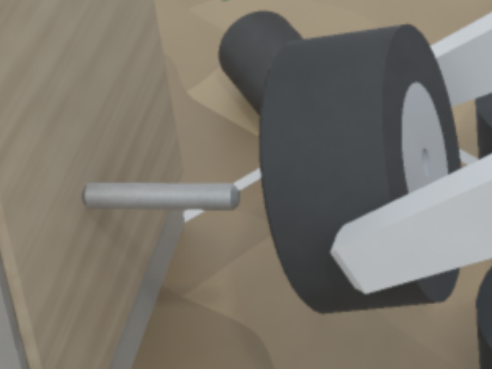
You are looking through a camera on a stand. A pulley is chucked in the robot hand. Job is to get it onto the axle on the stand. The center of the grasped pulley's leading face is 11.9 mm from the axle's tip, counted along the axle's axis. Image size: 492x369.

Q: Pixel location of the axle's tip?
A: [238, 197]
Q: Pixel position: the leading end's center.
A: [308, 176]
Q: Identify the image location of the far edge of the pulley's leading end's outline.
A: [351, 175]
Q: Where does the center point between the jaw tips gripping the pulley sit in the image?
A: [378, 170]
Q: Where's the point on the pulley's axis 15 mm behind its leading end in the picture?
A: [392, 166]
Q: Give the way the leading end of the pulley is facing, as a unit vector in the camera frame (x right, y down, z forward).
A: [-0.95, 0.14, 0.28]
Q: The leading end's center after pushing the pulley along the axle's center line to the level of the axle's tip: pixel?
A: [240, 175]
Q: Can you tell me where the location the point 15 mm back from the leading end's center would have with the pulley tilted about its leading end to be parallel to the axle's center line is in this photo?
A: [396, 177]
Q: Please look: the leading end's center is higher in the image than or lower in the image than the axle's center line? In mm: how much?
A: 3.7 mm higher
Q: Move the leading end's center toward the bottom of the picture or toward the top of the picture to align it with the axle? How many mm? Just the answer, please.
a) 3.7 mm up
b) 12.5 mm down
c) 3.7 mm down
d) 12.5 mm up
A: c
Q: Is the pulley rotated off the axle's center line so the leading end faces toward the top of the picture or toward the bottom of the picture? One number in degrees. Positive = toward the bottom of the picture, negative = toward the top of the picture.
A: 7
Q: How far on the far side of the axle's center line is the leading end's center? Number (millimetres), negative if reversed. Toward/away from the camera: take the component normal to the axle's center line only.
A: 1.1
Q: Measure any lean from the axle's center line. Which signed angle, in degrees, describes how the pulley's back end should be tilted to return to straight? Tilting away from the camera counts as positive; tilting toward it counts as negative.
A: +9°
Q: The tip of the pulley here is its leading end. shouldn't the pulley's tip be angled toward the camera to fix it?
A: yes
